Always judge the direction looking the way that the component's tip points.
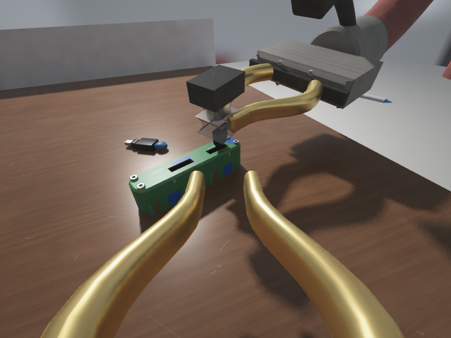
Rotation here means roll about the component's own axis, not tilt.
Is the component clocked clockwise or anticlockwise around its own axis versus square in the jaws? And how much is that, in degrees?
anticlockwise, 12 degrees
